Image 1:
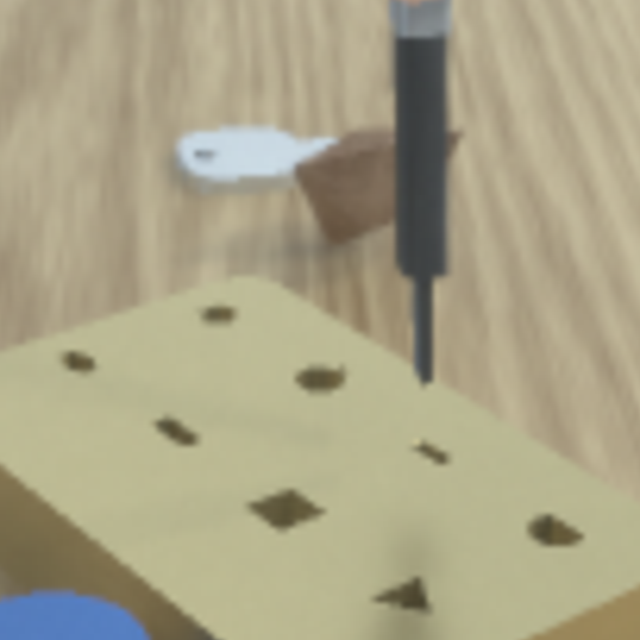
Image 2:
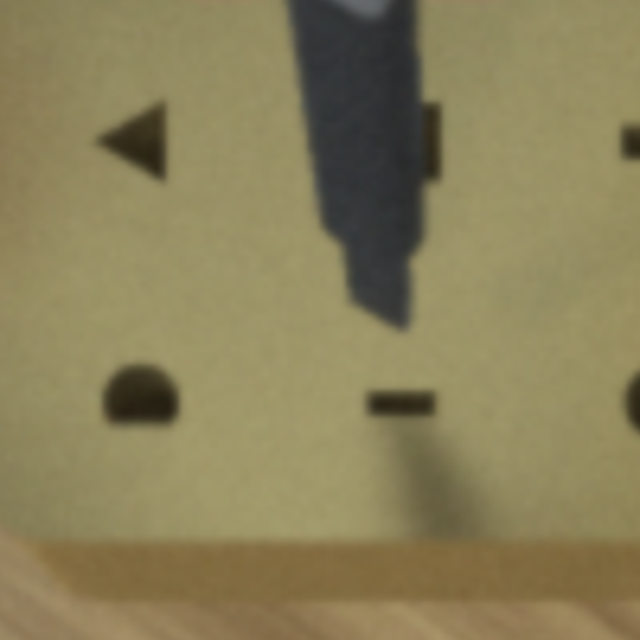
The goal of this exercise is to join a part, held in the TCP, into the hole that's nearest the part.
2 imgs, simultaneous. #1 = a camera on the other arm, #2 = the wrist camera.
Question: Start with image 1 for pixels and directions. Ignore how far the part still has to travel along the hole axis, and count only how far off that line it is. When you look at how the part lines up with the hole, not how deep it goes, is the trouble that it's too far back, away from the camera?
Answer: No
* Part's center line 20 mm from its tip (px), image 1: [421, 215]
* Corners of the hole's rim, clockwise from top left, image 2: [367, 389], [435, 389], [435, 414], [367, 414]
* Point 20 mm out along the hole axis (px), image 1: [438, 302]
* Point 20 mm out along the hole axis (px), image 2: [374, 285]

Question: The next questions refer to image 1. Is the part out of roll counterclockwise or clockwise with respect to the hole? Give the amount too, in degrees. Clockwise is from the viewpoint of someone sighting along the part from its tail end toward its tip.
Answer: 29° clockwise

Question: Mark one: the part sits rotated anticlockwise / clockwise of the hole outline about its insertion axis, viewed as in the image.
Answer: clockwise
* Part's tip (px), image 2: [381, 311]
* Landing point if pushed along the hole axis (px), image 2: [396, 375]
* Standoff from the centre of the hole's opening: 11 mm
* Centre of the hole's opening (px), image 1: [431, 451]
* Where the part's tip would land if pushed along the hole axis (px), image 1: [419, 458]
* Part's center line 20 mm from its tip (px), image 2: [367, 167]

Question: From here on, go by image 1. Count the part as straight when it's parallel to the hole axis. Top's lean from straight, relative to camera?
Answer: 3° away from the camera.

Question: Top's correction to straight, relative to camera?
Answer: 3° toward the camera.
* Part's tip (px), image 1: [423, 375]
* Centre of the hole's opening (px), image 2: [401, 402]

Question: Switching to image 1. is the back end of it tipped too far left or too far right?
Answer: left

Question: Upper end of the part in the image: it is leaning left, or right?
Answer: left
